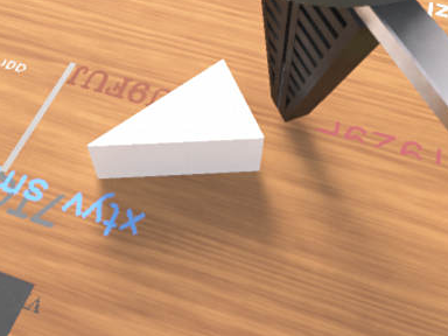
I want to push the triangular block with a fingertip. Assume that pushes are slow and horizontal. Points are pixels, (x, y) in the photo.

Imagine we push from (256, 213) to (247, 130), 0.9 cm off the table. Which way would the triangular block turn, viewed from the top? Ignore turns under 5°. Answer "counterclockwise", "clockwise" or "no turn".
counterclockwise
